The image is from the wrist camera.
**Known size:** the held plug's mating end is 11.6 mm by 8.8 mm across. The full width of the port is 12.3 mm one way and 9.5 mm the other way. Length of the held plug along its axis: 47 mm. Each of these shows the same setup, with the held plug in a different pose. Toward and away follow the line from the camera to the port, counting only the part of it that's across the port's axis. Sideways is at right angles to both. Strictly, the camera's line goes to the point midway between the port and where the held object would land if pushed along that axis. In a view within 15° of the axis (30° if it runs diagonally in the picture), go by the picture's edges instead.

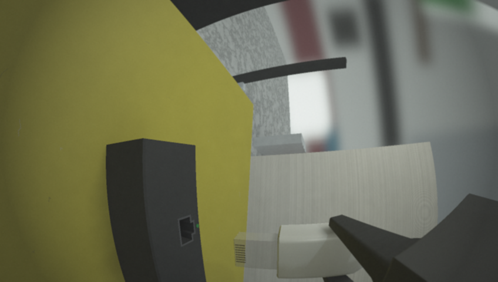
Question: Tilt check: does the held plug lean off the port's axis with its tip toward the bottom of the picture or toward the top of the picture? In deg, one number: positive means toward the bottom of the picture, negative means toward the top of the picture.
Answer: 4.3

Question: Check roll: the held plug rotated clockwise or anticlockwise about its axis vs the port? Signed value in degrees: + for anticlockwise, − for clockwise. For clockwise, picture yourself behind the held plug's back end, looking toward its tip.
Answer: 0.9

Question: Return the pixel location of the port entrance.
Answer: (185, 230)

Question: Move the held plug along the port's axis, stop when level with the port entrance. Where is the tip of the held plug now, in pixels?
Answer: (177, 234)

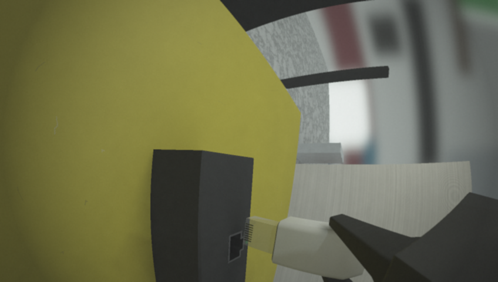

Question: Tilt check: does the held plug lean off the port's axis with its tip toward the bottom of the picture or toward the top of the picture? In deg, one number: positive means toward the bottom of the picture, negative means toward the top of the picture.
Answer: -1.5

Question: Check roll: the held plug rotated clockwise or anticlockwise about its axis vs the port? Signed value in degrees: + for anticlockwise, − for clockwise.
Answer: -3.1

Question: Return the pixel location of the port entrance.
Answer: (235, 247)

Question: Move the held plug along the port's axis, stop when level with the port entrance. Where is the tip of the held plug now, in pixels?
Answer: (237, 226)

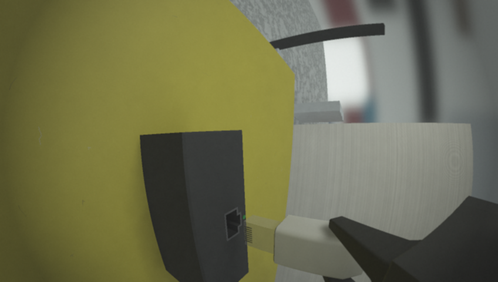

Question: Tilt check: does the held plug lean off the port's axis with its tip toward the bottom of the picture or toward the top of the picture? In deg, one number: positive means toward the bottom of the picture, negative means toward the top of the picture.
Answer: 0.0

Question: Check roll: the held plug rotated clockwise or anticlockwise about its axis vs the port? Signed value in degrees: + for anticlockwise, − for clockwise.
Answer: 0.0

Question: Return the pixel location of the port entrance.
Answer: (232, 224)

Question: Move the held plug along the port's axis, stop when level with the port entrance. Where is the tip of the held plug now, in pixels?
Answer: (232, 224)

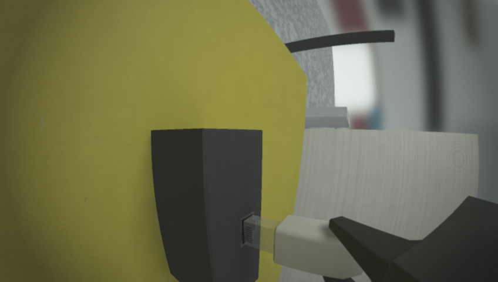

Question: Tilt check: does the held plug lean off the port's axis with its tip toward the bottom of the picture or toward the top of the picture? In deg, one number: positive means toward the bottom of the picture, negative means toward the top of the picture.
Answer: 2.3

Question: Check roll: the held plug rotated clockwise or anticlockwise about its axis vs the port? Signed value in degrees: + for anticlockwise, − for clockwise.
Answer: 2.0

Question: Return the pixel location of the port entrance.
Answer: (247, 229)

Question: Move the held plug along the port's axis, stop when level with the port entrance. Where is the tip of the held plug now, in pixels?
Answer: (247, 229)

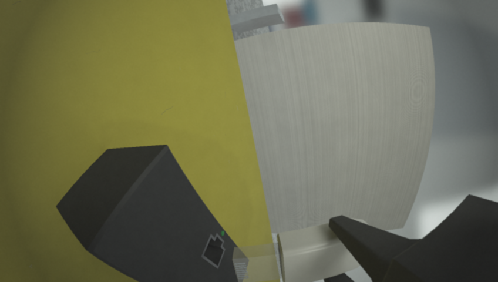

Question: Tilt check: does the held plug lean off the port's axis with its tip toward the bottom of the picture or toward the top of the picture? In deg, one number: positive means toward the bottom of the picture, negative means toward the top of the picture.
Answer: 16.0

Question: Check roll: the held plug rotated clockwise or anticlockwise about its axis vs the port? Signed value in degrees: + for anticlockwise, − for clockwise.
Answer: -32.6

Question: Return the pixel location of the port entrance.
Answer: (214, 252)

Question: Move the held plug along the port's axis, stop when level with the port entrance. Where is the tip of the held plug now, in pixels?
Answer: (211, 259)

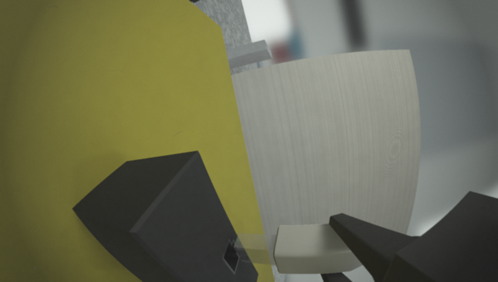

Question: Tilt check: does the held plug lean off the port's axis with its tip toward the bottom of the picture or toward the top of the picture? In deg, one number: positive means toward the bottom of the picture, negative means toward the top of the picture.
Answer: -3.2

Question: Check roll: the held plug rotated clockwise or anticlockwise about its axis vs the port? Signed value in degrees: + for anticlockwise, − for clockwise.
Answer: 0.3

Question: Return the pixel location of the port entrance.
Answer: (231, 257)

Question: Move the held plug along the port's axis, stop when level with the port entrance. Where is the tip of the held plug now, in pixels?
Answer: (233, 247)

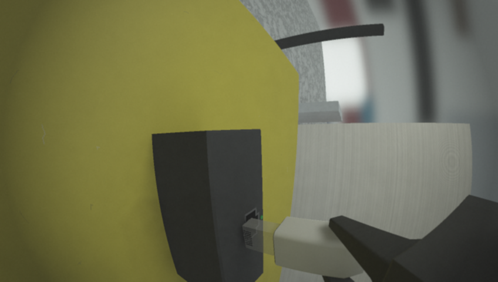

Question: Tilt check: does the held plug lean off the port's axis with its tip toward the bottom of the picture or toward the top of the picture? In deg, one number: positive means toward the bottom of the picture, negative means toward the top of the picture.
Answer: 1.9

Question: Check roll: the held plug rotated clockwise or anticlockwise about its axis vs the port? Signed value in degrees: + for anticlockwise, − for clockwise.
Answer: 5.3

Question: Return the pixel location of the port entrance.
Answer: (251, 225)

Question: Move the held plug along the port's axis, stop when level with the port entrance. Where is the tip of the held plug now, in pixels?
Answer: (245, 232)

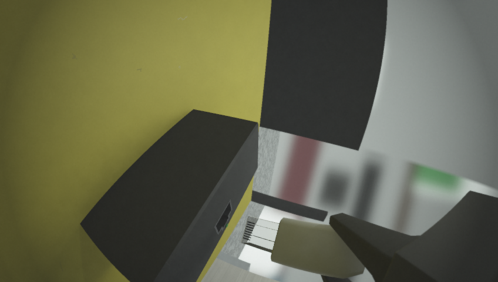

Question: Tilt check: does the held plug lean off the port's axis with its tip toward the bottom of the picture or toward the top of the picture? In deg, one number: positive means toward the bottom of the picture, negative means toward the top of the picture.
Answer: 2.3

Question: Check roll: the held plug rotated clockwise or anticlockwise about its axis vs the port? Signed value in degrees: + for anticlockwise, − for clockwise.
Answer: 28.5

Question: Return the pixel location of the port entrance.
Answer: (224, 217)

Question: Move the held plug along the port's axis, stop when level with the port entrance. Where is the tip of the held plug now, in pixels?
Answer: (225, 220)
